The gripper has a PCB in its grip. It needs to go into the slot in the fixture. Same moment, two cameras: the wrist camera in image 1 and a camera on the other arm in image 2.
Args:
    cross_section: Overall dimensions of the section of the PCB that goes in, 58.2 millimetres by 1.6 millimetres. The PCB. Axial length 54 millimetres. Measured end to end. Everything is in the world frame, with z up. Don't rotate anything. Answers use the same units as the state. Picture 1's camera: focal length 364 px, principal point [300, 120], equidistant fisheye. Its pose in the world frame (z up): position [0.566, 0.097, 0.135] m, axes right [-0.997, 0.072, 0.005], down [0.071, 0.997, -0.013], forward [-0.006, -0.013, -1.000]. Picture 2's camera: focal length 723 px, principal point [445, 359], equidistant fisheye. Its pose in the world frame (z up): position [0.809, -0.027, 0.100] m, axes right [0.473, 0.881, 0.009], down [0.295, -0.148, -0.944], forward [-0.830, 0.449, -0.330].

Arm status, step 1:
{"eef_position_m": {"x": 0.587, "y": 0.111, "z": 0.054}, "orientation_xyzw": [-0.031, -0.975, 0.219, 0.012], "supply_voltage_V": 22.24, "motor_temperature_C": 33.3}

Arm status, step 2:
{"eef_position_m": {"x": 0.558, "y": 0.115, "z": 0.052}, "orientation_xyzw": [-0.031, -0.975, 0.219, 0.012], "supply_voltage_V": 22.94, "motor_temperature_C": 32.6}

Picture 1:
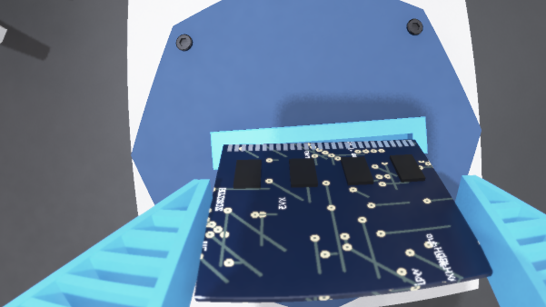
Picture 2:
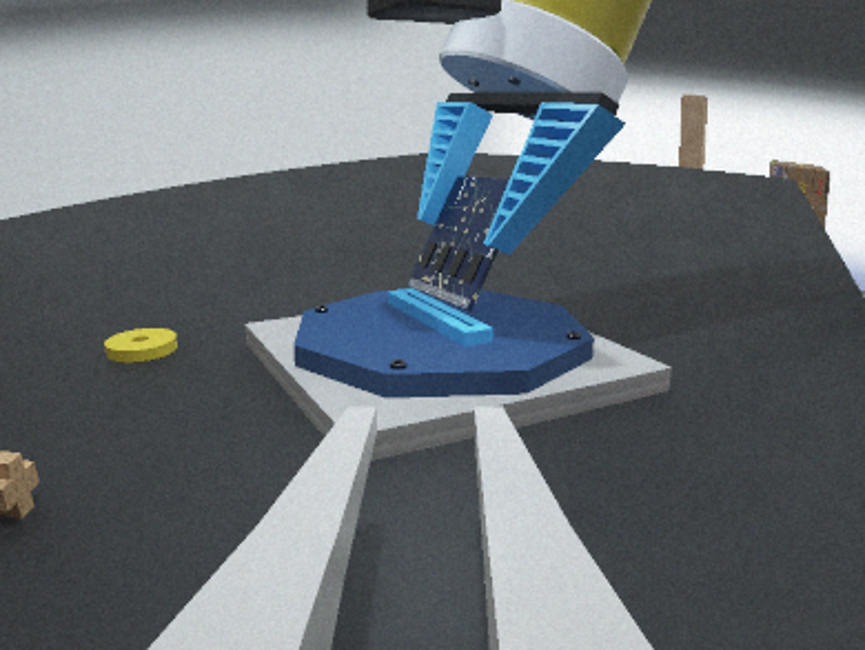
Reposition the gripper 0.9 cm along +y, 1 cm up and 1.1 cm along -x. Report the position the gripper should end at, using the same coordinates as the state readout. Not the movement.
{"x": 0.547, "y": 0.124, "z": 0.062}
